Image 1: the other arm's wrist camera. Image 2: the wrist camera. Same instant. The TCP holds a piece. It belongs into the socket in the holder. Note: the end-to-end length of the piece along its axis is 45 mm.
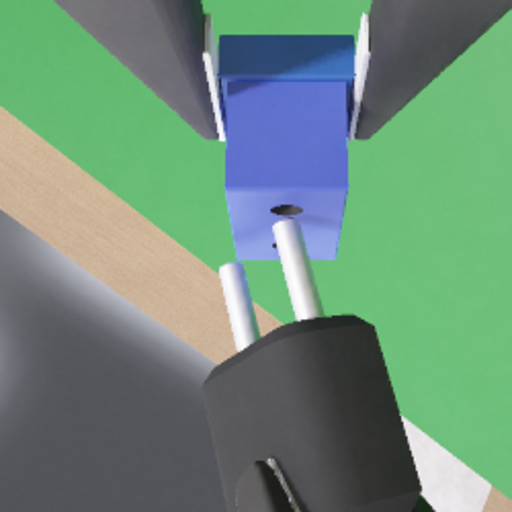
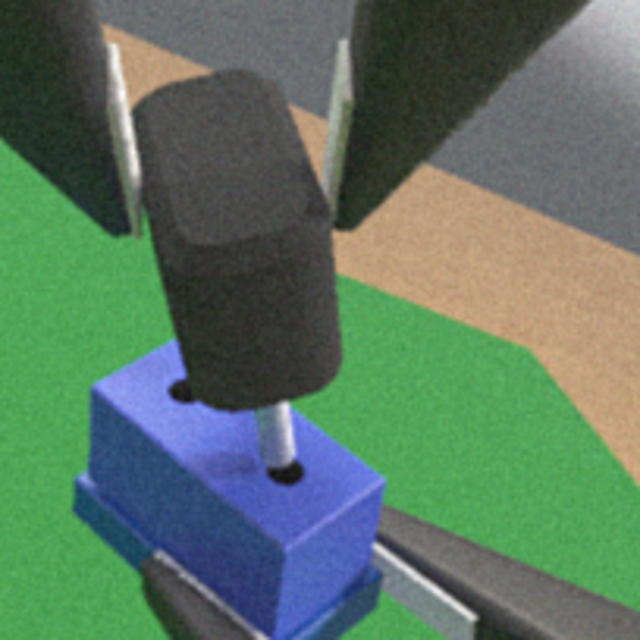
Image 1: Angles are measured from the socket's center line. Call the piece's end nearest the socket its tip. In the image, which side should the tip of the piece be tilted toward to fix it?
Right
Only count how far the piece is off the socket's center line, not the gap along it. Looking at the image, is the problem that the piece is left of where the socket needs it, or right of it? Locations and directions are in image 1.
It's left of it.
